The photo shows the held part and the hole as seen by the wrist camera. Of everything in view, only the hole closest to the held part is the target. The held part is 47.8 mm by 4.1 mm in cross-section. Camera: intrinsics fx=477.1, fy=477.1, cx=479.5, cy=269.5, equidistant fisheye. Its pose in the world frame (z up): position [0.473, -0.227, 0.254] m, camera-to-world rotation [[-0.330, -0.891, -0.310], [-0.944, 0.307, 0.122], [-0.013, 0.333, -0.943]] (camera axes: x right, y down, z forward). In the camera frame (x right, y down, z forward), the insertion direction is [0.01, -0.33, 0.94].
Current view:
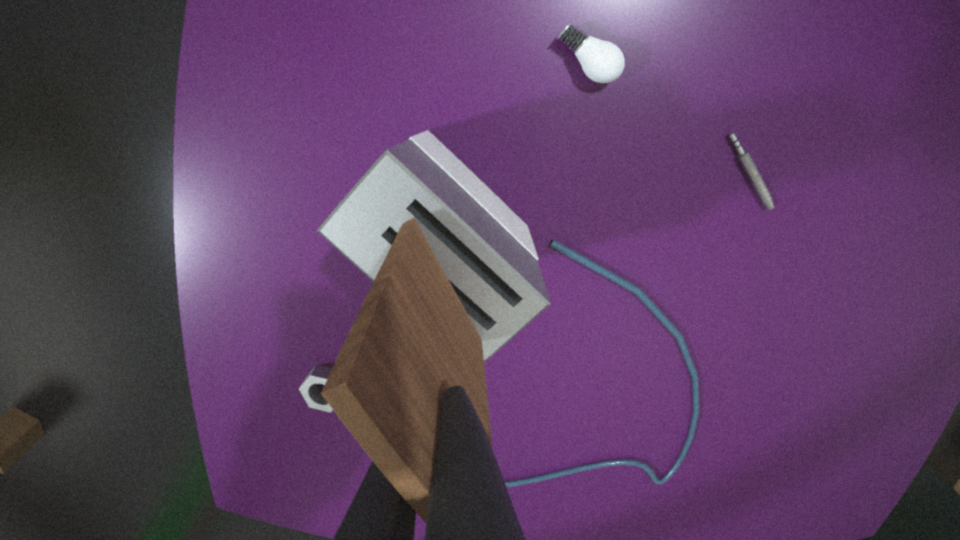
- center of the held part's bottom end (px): (443, 283)
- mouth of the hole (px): (440, 280)
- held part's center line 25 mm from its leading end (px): (441, 314)
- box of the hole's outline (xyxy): [380, 225, 496, 331]
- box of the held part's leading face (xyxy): [402, 217, 481, 344]
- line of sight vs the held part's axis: 20 deg
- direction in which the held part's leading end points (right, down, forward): [-0.04, -0.32, 0.95]
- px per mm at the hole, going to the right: 3.1

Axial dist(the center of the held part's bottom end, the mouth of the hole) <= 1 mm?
yes
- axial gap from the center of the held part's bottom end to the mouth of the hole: 0 mm
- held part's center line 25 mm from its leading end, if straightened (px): (436, 316)
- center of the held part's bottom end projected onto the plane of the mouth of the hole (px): (443, 283)
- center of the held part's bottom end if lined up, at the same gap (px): (439, 280)

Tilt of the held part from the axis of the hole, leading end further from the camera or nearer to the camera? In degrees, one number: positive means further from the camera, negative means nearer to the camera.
2

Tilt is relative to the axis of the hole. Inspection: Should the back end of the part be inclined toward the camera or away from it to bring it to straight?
The back end should be inclined 2° away from the camera.

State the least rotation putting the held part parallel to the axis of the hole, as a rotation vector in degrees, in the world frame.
[-3, 0, 0]

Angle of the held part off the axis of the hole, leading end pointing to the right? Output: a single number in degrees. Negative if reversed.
-3

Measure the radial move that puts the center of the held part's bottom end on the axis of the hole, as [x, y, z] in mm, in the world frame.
[1.3, 0.8, 0.0]

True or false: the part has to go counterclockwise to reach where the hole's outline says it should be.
True.

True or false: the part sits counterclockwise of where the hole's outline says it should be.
False.

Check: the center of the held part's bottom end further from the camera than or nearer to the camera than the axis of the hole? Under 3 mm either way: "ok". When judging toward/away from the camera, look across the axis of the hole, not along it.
ok

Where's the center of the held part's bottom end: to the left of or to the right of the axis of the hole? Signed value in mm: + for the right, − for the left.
1

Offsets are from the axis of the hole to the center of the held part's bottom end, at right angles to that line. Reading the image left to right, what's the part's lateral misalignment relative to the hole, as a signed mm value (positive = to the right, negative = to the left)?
+1 mm

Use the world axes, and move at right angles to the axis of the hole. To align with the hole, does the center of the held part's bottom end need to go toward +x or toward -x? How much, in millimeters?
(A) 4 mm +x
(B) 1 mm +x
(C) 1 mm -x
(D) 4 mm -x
B
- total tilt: 3 deg
